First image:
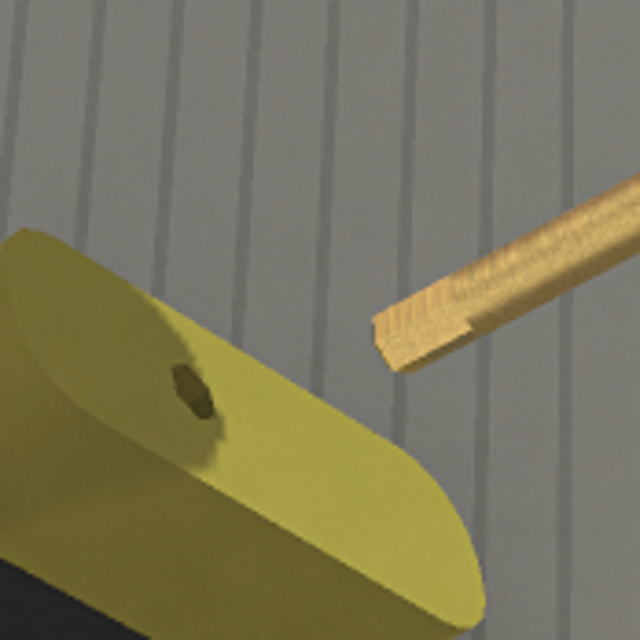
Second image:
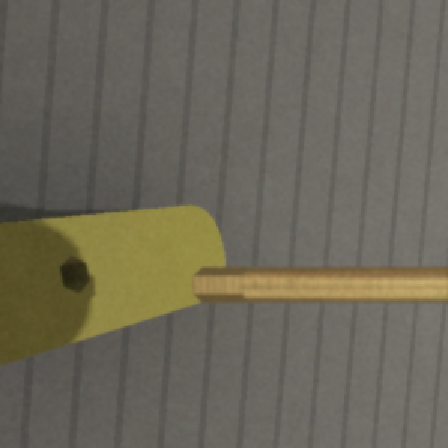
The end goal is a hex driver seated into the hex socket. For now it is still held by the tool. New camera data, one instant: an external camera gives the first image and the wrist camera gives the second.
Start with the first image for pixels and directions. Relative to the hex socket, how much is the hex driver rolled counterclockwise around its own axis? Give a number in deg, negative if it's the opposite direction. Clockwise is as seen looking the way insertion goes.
-9.4
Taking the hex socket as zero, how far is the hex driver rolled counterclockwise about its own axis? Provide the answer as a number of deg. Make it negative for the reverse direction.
-9.4
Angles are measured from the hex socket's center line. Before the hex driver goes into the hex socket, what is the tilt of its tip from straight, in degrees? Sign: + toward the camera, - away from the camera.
-1.7°
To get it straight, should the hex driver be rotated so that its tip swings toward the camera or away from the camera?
Toward the camera
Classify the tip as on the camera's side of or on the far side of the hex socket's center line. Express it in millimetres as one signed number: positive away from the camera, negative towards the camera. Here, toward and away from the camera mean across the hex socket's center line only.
1
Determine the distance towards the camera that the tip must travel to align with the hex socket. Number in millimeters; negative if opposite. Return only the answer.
1
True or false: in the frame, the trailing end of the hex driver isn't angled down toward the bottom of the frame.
False
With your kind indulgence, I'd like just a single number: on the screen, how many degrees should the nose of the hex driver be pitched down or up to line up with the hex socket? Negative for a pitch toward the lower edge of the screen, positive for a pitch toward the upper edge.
-5.1°
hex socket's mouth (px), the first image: (193, 391)
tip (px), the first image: (389, 346)
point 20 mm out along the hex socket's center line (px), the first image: (346, 288)
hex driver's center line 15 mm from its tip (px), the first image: (512, 281)
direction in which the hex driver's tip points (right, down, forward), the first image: [-0.83, 0.45, 0.34]
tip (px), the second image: (200, 284)
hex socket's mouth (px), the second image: (75, 274)
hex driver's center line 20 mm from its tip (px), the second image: (303, 284)
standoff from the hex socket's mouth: 20 mm
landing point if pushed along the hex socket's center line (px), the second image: (102, 292)
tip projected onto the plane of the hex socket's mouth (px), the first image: (237, 448)
